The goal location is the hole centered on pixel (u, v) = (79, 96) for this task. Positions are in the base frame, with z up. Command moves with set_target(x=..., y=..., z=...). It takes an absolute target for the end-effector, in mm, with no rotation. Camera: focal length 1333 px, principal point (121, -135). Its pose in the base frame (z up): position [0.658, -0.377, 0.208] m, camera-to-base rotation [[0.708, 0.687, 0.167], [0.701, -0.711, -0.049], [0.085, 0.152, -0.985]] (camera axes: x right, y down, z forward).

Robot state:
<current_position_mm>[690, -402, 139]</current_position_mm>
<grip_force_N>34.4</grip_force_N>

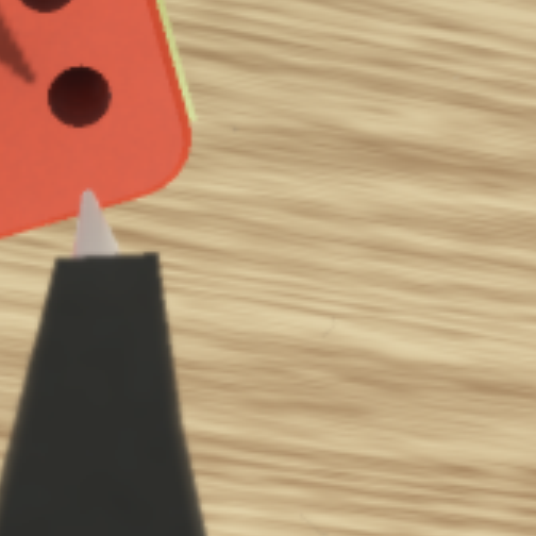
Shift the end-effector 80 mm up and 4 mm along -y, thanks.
set_target(x=690, y=-406, z=219)
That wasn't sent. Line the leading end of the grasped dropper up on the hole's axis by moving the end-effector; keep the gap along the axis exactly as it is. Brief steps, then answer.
Now at [690, -402, 139]
Move by [-3, 3, 0]
x: 690 - 3 = 687
y: -402 + 3 = -399
z: 139 + 0 = 139
So: set_target(x=687, y=-399, z=139)
